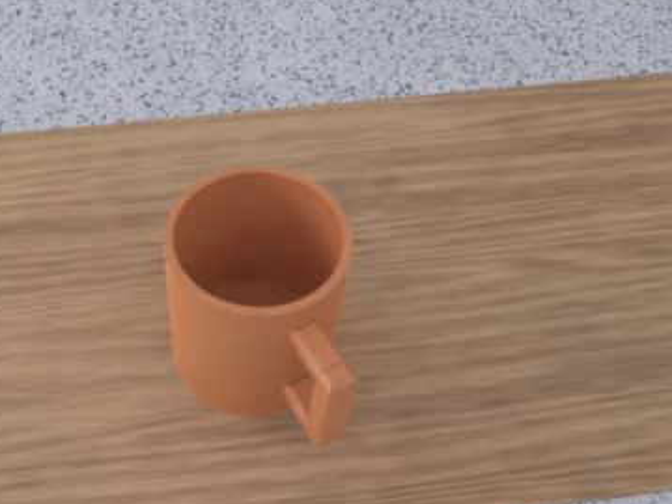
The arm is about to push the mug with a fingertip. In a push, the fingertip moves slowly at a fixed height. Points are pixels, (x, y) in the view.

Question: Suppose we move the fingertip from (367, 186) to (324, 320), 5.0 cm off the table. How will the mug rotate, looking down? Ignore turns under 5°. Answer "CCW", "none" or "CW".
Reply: CW
